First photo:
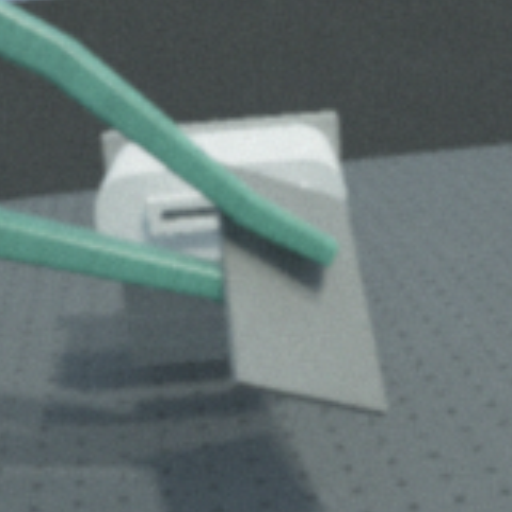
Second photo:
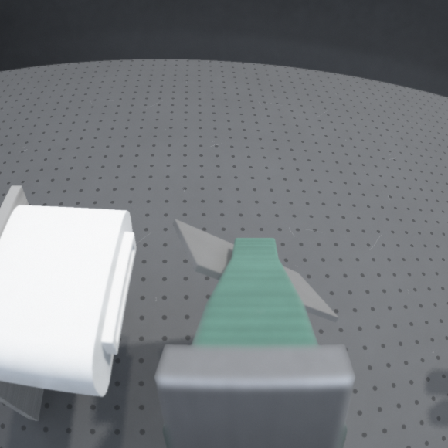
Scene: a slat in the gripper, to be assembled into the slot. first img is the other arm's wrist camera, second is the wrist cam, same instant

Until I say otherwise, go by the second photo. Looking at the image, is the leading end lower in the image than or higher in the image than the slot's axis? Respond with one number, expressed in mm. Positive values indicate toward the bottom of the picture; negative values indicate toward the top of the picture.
-20.1

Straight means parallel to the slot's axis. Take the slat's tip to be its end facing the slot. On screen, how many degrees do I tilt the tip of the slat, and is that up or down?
14°, down

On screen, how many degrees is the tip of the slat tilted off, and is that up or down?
14°, up

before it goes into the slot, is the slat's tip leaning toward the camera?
yes

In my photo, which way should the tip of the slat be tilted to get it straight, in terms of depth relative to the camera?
Away from the camera

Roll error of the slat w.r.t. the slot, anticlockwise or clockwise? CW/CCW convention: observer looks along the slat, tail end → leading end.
clockwise

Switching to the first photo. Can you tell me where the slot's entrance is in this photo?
(229, 211)

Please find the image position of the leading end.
(279, 182)

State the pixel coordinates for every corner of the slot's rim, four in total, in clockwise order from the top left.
(159, 211), (298, 198), (299, 211), (160, 223)

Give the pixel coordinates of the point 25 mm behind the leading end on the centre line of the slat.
(289, 248)

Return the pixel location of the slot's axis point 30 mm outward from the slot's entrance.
(227, 241)

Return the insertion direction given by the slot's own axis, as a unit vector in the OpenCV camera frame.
[-0.02, -0.31, 0.95]

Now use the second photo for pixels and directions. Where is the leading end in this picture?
(183, 241)

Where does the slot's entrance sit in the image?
(125, 290)

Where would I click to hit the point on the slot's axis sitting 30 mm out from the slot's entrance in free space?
(202, 296)

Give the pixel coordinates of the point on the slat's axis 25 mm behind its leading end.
(236, 263)

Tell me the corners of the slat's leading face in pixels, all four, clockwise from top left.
(175, 218), (198, 264), (194, 271), (172, 224)

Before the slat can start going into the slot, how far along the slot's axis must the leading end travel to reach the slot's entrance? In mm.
21.3 mm

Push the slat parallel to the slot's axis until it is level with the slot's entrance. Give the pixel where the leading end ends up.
(128, 237)

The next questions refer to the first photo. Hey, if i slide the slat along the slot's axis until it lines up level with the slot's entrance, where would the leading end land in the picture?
(276, 164)
